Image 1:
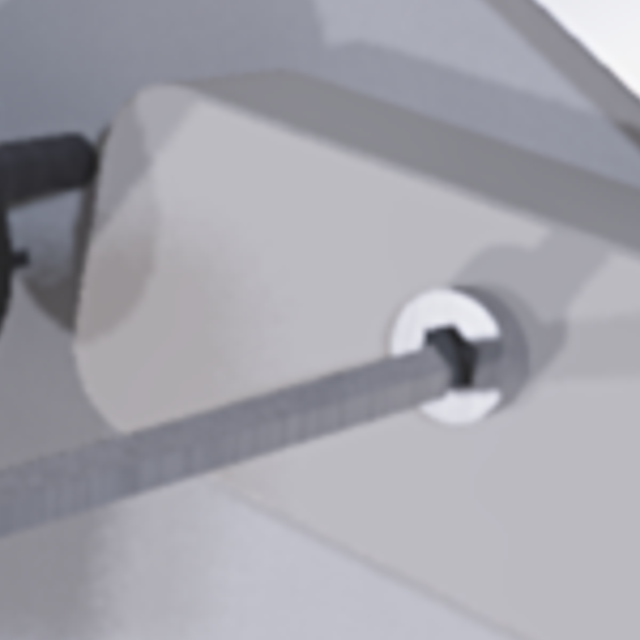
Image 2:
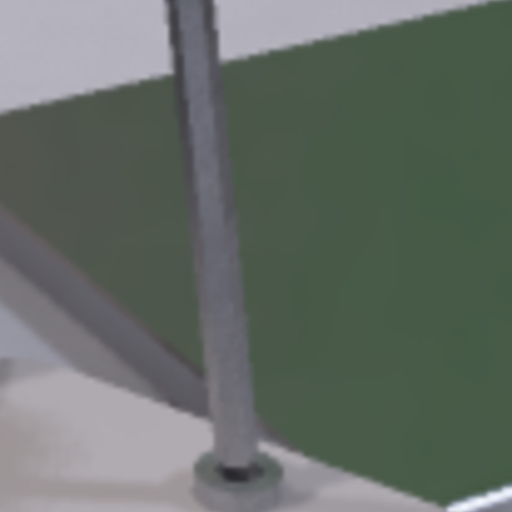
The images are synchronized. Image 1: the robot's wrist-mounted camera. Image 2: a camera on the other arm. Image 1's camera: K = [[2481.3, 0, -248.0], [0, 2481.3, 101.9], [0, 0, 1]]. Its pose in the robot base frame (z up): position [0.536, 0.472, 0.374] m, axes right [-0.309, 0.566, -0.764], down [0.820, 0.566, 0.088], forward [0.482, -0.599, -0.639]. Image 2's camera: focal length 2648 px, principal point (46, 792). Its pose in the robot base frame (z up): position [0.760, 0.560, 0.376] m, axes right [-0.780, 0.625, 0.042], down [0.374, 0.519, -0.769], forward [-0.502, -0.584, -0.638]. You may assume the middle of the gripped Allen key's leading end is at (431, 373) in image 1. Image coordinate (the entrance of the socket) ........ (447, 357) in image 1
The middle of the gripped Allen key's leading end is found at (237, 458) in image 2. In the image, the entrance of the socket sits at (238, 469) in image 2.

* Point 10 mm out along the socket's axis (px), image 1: (350, 382)
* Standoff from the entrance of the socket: 2 mm
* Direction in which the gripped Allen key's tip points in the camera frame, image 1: [0.85, -0.16, 0.50]
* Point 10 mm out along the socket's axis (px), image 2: (248, 376)

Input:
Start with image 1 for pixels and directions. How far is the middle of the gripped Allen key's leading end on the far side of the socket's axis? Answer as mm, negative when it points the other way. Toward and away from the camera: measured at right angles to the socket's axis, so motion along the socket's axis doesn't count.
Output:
0

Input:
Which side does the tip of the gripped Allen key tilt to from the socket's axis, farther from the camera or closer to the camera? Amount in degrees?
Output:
Closer, 10°

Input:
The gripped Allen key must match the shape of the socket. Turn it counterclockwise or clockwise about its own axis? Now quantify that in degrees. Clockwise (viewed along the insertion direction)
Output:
Clockwise, 2°

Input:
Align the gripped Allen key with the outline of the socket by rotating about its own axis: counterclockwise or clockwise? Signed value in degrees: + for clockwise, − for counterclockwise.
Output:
2
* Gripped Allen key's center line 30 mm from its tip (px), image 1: (53, 487)
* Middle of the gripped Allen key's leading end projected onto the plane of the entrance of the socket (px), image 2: (235, 473)
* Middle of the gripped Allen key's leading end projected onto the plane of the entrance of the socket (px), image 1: (446, 369)
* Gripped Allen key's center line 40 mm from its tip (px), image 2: (195, 56)

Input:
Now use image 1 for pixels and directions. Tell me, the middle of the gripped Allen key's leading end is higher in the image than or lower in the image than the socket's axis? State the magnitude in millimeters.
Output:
Lower, 1 mm

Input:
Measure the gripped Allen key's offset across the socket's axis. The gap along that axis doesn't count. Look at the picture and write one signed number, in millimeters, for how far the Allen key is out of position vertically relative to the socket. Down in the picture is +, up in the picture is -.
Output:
+1 mm

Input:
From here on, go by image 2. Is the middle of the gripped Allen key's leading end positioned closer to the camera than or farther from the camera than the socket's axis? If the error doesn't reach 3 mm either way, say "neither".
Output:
neither

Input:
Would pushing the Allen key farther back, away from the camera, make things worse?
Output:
No
